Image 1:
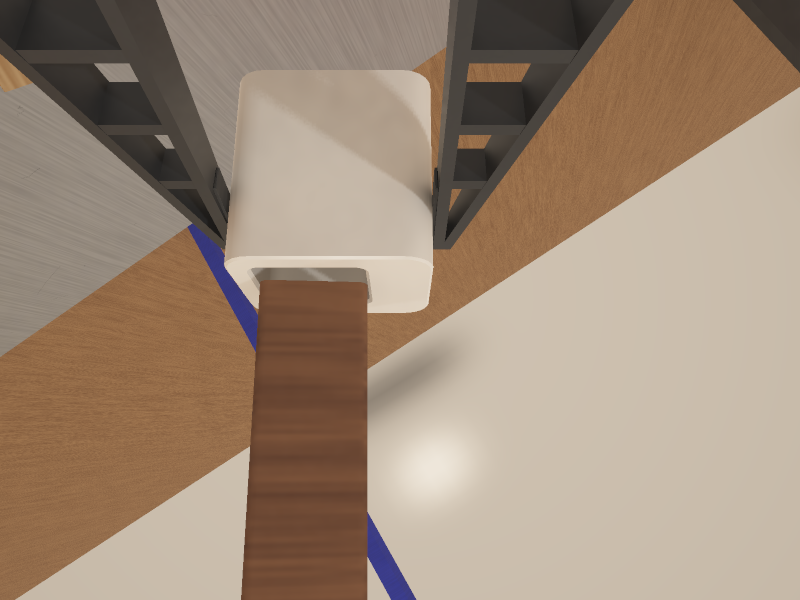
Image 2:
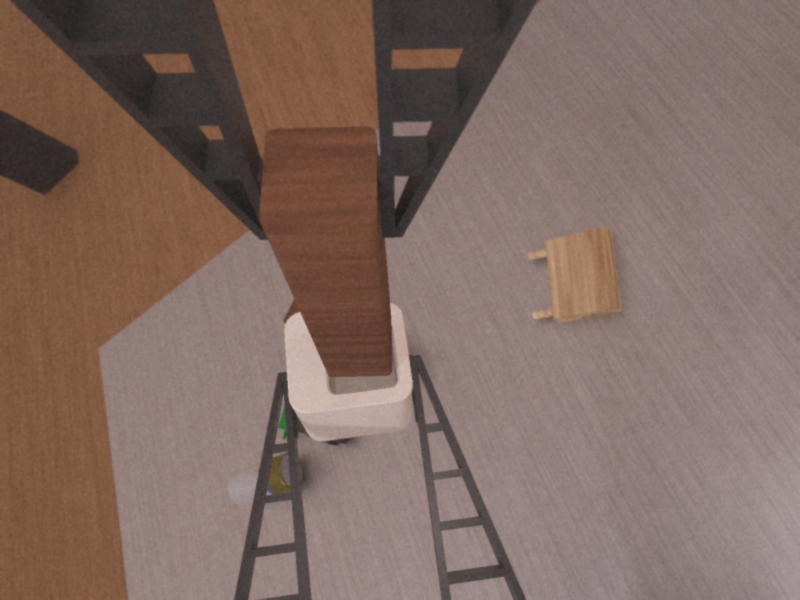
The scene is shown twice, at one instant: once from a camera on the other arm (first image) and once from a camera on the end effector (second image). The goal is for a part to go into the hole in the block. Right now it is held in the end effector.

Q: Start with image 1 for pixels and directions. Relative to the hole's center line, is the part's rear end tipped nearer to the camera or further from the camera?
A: Nearer
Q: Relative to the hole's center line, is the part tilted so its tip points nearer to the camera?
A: No
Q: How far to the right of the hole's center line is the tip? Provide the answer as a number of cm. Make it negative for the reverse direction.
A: 0.0
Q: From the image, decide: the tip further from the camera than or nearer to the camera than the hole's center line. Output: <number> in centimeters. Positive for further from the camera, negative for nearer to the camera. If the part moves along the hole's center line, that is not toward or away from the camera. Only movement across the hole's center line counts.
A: 0.4
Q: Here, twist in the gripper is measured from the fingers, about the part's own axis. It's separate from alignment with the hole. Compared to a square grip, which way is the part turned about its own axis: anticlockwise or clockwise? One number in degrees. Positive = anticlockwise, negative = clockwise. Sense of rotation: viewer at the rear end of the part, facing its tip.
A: 0
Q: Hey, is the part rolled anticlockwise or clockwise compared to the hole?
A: Clockwise
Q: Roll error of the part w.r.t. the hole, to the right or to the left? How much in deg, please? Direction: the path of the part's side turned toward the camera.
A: Right, 6°
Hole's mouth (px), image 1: (313, 287)
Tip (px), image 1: (314, 299)
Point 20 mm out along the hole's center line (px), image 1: (309, 377)
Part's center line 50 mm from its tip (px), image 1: (307, 534)
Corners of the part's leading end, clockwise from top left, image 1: (259, 279), (368, 282), (361, 316), (267, 314)
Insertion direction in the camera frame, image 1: [0.00, -0.95, 0.31]
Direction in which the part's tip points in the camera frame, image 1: [-0.02, -0.94, 0.34]
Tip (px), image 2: (359, 345)
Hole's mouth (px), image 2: (360, 356)
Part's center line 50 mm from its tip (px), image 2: (346, 289)
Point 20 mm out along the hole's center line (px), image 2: (356, 336)
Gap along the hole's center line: 0.2 cm
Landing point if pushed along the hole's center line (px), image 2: (360, 346)
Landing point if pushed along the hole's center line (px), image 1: (314, 292)
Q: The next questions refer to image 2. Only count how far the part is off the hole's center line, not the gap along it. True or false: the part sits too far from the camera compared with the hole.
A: True
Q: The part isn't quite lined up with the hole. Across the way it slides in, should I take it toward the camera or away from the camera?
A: toward
